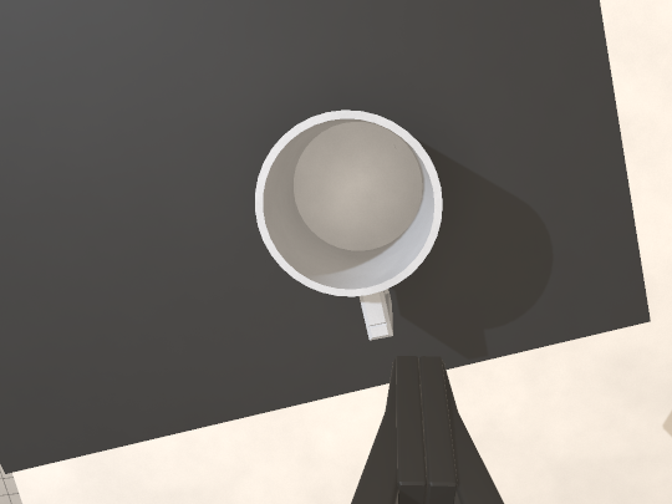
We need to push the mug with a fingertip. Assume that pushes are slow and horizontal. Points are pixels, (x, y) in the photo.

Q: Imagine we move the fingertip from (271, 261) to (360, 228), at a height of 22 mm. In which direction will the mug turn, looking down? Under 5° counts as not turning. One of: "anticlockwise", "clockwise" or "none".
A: anticlockwise
